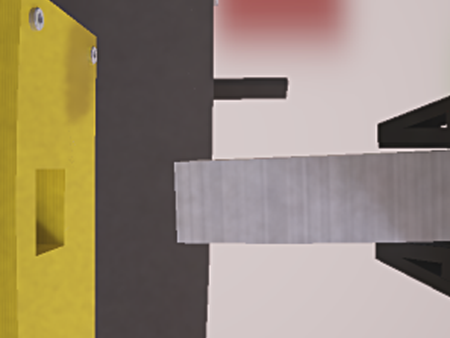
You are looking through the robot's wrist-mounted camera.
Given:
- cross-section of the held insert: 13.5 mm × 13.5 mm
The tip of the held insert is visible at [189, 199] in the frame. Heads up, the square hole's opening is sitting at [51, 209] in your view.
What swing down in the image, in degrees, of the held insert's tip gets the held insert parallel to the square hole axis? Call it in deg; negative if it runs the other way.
-1

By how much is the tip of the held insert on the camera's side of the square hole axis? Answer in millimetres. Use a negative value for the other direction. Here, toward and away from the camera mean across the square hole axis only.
-0.6

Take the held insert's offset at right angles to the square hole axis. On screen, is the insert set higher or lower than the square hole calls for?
higher

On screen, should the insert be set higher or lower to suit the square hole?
lower

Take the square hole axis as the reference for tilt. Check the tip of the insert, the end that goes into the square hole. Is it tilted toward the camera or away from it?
Away from it

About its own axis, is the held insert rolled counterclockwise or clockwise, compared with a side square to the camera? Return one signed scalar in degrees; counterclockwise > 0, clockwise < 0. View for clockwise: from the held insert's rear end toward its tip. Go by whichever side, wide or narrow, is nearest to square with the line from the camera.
5
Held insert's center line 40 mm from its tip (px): [420, 193]
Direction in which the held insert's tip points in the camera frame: [-0.91, 0.04, 0.41]
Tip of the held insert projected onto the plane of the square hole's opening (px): [52, 196]
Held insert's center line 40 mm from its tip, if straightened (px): [412, 199]
